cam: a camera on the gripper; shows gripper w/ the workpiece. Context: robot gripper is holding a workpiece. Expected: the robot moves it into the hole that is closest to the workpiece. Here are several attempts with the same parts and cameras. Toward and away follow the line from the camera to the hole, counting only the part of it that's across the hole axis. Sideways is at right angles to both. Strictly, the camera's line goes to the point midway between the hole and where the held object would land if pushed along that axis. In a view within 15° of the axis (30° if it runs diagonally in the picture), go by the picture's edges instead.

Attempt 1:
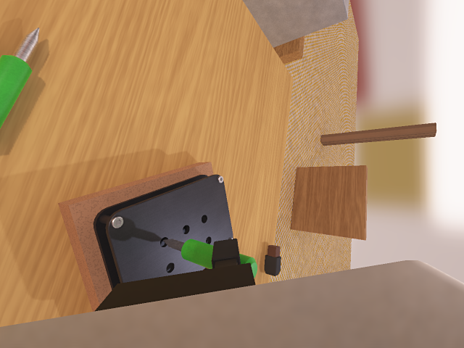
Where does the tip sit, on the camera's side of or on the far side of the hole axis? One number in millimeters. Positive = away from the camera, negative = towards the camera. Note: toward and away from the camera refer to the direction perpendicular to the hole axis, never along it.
-1
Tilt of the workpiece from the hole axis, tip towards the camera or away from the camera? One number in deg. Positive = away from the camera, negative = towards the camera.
-2
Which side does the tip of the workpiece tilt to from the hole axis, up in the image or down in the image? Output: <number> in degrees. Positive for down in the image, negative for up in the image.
-2

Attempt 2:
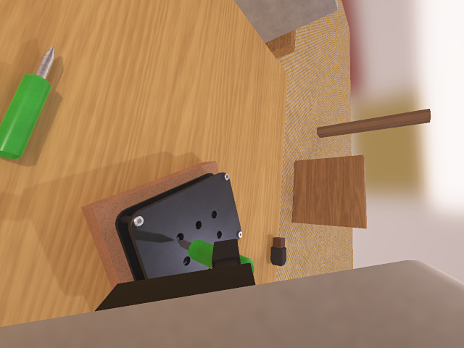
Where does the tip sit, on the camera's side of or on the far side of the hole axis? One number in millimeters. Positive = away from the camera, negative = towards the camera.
-3
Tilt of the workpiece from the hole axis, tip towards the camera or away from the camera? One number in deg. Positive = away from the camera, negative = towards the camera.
10
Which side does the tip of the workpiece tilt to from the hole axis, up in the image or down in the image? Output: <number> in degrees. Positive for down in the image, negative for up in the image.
-6

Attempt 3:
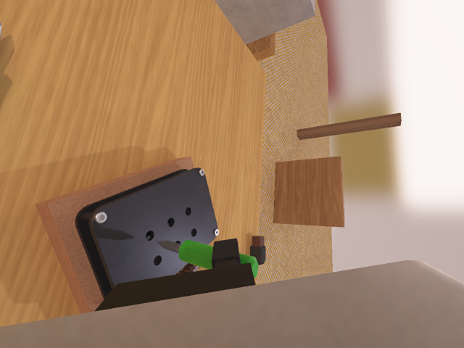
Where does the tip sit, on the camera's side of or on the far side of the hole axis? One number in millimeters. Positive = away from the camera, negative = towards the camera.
0
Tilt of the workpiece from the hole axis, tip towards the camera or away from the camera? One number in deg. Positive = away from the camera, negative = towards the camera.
-3
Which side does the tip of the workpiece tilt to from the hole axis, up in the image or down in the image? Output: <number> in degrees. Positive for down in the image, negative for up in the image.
-5

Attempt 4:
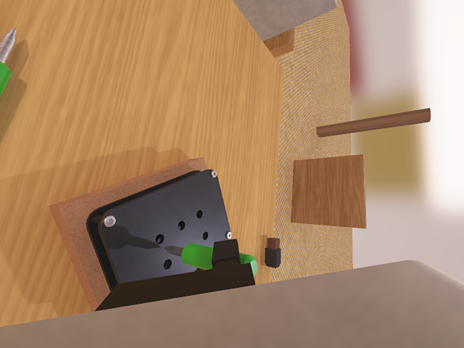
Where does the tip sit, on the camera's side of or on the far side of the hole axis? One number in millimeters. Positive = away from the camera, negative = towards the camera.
4
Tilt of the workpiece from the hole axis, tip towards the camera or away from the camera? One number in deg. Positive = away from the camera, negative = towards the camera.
0
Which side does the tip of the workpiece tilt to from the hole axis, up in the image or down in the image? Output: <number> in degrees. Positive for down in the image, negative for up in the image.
0
